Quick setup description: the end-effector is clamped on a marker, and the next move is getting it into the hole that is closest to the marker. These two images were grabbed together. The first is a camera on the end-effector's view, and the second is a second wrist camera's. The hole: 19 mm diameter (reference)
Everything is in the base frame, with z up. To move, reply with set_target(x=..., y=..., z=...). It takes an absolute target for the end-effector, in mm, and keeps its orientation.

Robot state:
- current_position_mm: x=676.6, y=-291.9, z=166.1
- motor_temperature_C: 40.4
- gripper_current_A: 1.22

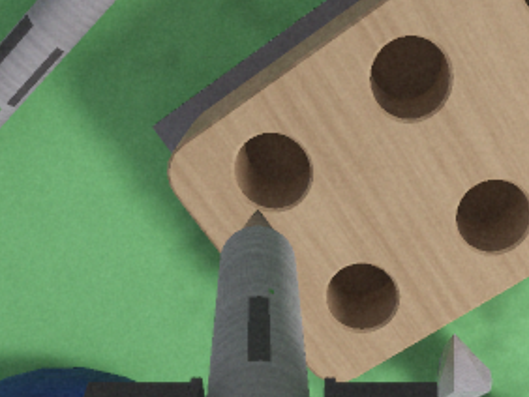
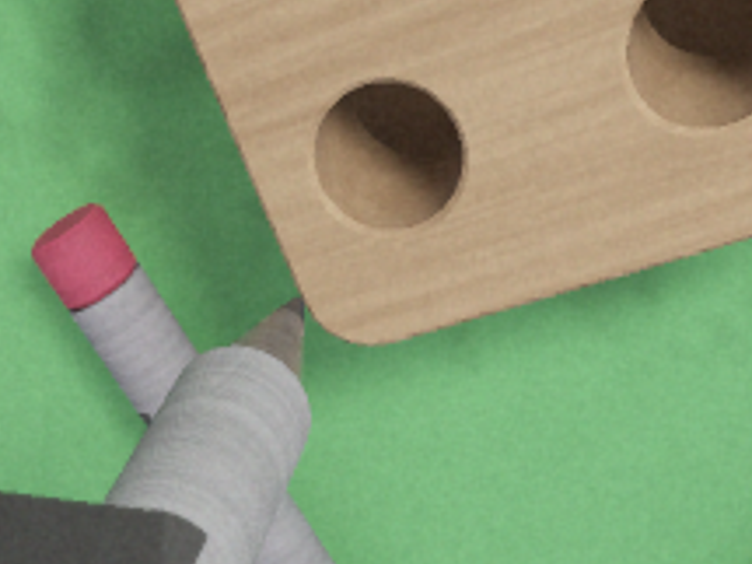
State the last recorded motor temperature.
40.4 C
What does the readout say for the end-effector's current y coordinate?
-291.9 mm
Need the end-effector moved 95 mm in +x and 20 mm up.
set_target(x=771.6, y=-291.9, z=186.1)
